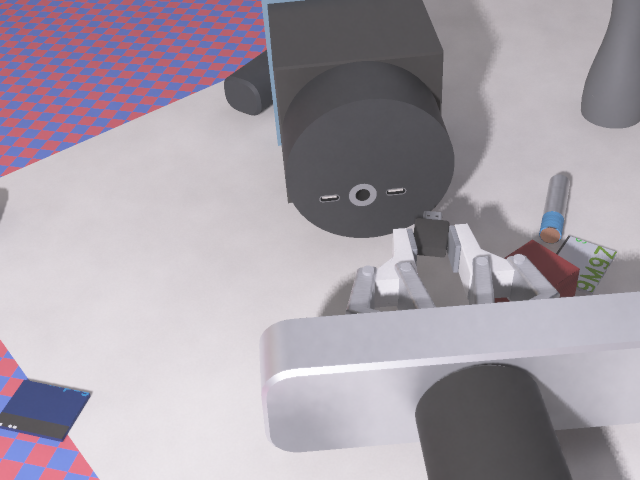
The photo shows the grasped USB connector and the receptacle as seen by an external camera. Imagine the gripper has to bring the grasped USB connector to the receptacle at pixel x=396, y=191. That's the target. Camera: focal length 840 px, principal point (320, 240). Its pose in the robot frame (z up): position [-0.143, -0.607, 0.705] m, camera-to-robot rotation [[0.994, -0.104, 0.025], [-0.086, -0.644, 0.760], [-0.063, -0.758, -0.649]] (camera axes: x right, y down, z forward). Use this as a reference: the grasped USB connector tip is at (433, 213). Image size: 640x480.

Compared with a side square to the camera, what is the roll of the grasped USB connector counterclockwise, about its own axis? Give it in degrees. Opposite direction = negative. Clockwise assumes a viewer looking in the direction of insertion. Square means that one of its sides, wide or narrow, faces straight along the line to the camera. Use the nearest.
1

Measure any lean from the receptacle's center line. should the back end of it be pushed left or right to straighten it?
right

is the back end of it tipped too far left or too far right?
left

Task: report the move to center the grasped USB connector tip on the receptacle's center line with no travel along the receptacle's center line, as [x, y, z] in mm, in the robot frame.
[-13.5, 0.0, -1.3]

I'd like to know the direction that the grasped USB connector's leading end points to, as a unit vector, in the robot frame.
[0.25, 0.97, 0.03]

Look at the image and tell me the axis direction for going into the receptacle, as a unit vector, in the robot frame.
[0.00, 1.00, 0.00]
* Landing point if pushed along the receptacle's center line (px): (424, 186)
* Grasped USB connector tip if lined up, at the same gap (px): (402, 218)
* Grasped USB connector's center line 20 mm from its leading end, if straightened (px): (442, 242)
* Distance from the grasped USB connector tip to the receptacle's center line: 13.5 mm
